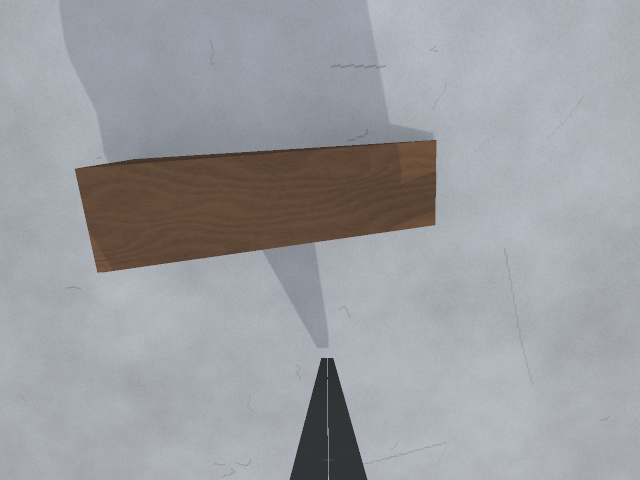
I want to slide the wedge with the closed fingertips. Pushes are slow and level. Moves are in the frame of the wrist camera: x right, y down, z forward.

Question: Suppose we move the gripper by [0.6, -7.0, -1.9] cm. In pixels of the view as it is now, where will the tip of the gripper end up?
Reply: [343, 195]

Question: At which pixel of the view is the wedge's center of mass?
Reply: [237, 200]

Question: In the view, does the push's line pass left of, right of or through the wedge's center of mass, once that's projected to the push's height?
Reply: Right of it

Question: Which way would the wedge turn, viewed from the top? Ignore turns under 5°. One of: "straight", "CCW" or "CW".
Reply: CCW
